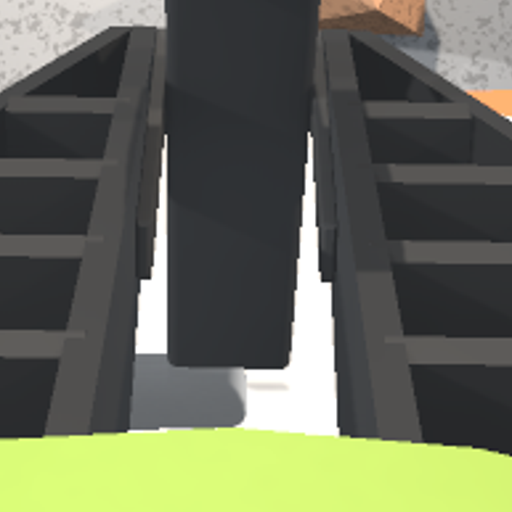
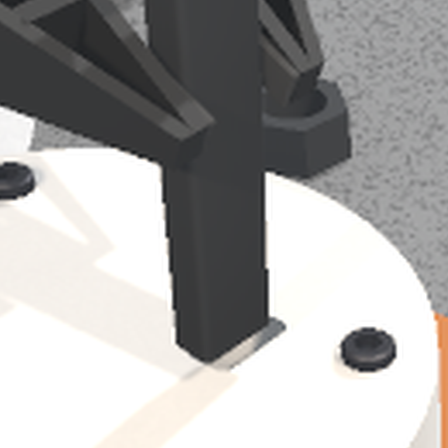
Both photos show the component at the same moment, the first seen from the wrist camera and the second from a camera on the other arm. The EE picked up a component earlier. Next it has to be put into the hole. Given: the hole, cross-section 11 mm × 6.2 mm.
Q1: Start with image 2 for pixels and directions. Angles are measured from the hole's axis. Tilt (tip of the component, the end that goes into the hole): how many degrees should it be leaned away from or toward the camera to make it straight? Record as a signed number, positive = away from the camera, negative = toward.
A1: -6°
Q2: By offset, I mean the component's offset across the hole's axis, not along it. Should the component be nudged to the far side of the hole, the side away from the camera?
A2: Yes
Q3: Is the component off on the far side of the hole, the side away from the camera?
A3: No
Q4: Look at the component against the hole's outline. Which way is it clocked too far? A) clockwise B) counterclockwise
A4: A
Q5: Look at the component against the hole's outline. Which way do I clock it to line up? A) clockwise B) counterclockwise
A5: B
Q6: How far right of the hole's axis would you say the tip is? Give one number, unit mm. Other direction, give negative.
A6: -1.5
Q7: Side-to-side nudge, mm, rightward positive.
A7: 1.5 mm
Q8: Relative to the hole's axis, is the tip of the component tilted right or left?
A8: left
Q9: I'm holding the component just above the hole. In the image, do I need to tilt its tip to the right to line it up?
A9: Yes
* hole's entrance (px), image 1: (179, 390)
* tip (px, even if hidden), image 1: (229, 341)
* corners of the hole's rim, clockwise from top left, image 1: (113, 354), (245, 351), (247, 427), (111, 430)
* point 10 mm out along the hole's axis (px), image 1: (177, 339)
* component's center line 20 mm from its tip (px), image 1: (234, 197)
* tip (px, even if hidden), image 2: (223, 335)
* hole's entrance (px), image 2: (238, 339)
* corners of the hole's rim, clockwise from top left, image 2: (183, 353), (250, 306), (291, 325), (225, 374)
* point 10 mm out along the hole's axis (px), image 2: (226, 262)
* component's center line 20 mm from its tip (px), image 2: (213, 178)
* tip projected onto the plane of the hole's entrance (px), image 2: (228, 365)
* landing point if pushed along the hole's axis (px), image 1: (228, 361)
